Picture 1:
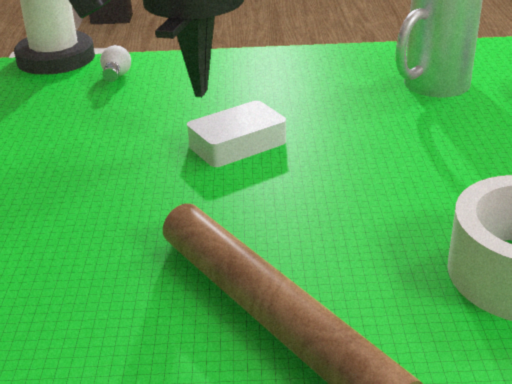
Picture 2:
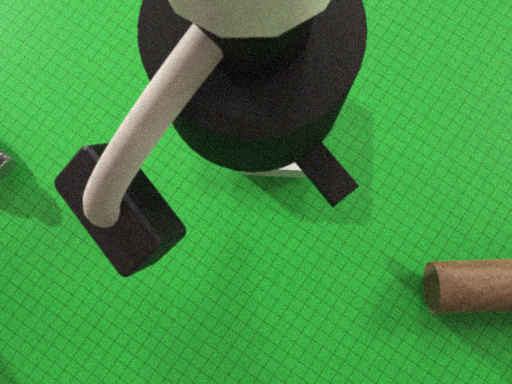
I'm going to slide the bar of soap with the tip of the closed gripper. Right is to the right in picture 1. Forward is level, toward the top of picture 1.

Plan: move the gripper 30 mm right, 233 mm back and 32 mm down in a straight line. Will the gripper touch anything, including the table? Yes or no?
Yes
